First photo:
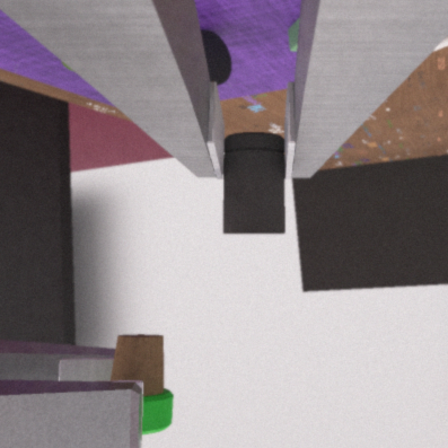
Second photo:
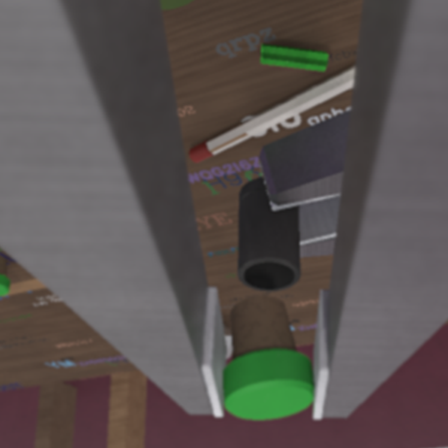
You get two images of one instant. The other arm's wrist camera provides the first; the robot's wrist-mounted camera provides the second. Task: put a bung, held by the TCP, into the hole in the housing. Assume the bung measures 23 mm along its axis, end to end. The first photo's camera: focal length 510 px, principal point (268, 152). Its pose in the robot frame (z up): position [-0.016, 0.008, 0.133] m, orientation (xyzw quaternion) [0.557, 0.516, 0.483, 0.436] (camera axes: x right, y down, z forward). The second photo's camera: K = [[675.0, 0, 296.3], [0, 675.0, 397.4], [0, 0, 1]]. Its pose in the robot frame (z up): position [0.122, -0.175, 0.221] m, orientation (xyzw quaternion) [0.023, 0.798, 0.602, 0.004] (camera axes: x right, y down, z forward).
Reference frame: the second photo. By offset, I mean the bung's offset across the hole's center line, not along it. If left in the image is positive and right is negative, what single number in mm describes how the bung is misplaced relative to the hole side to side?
+2.8 mm
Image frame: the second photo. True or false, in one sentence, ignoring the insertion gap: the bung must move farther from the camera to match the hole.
True, it must move farther from the camera.
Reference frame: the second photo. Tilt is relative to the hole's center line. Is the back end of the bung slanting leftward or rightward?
It slants rightward.
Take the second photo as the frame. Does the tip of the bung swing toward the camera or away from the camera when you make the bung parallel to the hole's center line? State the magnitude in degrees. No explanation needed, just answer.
1° toward
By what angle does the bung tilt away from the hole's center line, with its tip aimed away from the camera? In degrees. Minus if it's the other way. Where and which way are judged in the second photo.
1
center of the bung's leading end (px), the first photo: (140, 335)
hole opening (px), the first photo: (254, 234)
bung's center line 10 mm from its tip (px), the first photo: (137, 373)
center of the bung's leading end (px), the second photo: (258, 310)
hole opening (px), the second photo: (269, 276)
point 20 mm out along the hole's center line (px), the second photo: (269, 338)
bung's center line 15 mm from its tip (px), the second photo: (266, 368)
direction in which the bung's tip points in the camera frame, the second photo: [-0.15, -0.92, 0.37]
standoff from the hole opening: 28.5 mm
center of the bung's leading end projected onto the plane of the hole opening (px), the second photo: (258, 207)
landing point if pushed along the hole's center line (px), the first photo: (144, 234)
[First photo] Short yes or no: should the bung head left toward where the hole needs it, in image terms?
No
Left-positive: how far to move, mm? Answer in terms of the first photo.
-31.8 mm
